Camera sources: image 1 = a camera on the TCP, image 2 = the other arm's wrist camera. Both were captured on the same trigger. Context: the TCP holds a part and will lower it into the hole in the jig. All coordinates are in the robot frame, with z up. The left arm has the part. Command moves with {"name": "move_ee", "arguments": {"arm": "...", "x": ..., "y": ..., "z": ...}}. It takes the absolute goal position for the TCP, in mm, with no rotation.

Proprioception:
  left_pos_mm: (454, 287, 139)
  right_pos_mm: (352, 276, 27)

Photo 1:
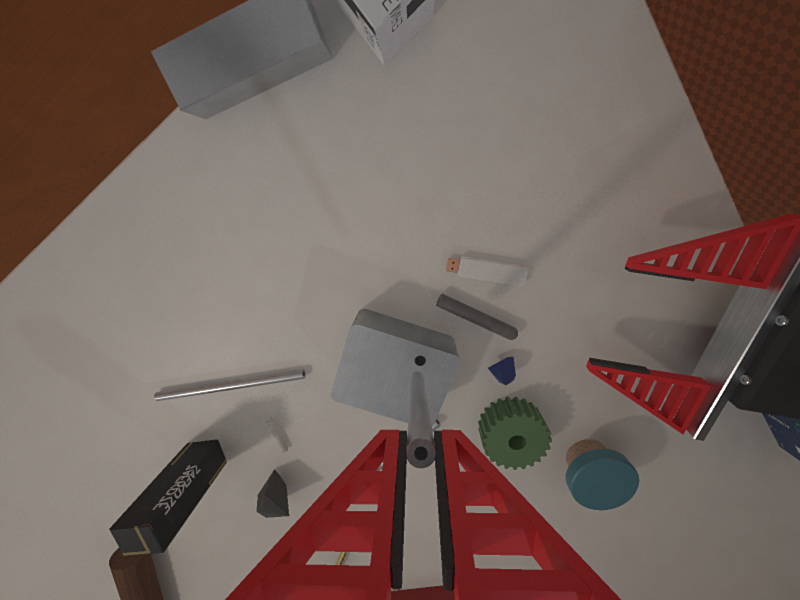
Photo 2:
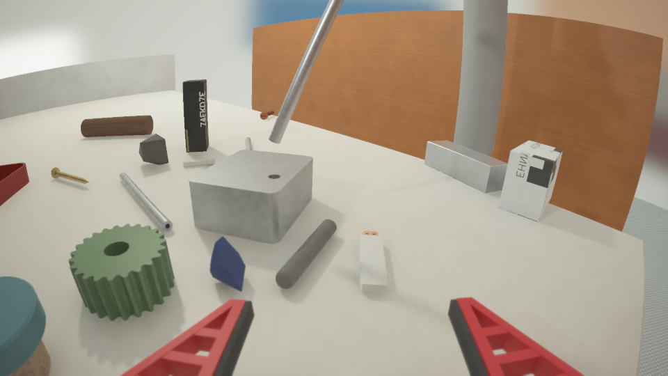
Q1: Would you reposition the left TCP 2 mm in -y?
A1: {"name": "move_ee", "arguments": {"arm": "left", "x": 454, "y": 285, "z": 139}}
